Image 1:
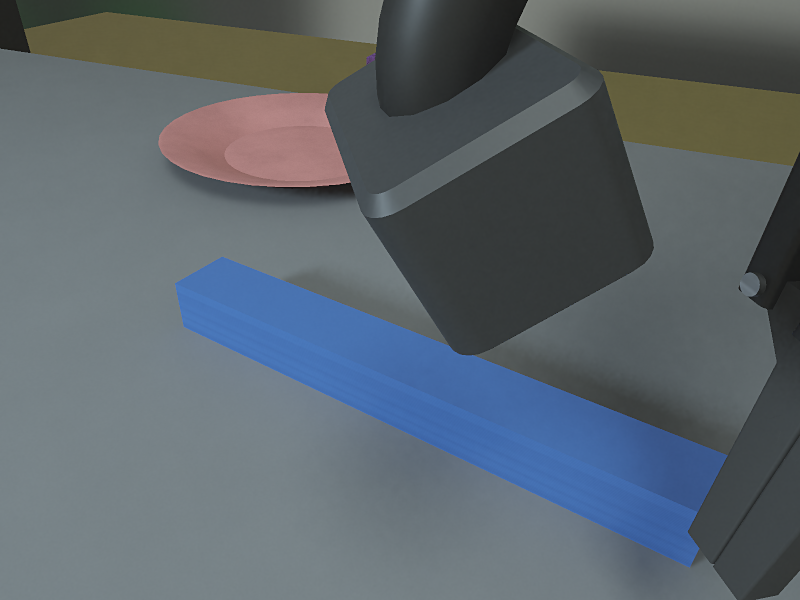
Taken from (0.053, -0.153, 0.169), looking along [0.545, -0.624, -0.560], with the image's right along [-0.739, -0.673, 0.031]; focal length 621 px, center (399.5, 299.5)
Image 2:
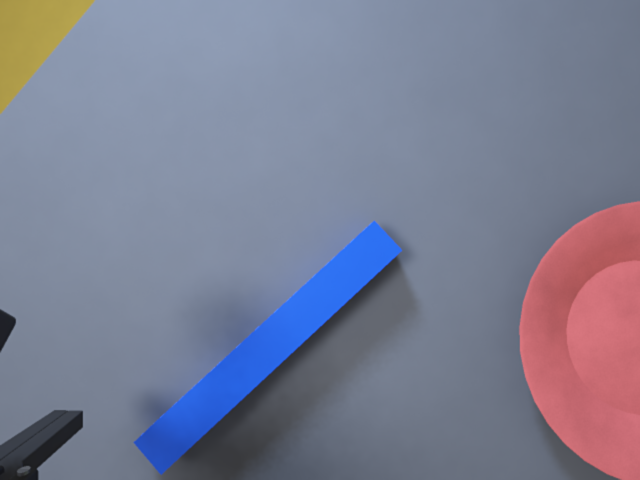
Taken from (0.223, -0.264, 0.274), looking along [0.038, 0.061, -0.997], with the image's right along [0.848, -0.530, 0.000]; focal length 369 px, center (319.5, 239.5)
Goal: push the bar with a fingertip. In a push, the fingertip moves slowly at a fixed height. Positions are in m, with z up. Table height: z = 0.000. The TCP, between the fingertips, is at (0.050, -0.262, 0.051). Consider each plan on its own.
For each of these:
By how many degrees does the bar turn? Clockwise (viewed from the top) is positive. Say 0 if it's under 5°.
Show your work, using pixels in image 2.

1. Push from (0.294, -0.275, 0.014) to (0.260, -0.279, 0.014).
Center of mass: (272, 341)
Path: (412, 225) to (375, 256)
The line of the push goes through the center of mass.
That leaves almost no lever to turn it.
Answer: 0

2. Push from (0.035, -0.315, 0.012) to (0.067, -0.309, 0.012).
Center of mass: (272, 341)
Path: (125, 476) to (162, 443)
The line of the push goes through the center of mass.
That leaves almost no lever to turn it.
Answer: 0

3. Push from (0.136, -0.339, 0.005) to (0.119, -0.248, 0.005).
Center of mass: (272, 341)
Path: (271, 421) to (185, 323)
Looking along the push, its line passes 0.040 m left of the center of mass.
Pushing on the left turns it clockwise.
Answer: 35

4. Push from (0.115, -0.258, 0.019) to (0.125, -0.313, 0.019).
Center of mass: (272, 341)
Path: (180, 343) to (234, 405)
Looking along the push, its line passes 0.046 m right of the center of mass.
Pushing on the right turns it counterclockwise.
Answer: -18

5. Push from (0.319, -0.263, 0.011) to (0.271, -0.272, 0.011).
Center of mass: (272, 341)
Path: (431, 193) to (382, 239)
The line of the push goes through the center of mass.
That leaves almost no lever to turn it.
Answer: 0

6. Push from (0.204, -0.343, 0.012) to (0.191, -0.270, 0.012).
Center of mass: (272, 341)
Path: (356, 376) to (285, 297)
Looking along the push, its line passes 0.027 m right of the center of mass.
Pushing on the right turns it counterclockwise.
Answer: -20

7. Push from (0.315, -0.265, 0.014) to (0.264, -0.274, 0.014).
Center of mass: (272, 341)
Path: (429, 199) to (376, 247)
Looking along the push, its line passes 0.001 m left of the center of mass.
That leaves almost no lever to turn it.
Answer: 0
